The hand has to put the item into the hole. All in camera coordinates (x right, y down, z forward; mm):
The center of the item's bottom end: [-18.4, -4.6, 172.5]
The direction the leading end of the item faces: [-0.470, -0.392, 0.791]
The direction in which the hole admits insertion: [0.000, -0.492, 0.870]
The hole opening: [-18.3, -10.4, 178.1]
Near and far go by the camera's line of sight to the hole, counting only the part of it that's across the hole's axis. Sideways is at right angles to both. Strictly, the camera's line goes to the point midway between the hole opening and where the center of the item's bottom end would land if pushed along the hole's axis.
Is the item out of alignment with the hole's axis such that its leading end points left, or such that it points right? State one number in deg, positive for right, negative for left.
-27
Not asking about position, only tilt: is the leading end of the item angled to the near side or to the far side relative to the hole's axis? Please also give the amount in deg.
far side, 10°
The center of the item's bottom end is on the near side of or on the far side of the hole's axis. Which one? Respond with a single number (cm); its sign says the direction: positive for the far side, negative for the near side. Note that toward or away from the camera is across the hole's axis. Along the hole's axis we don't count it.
0.2
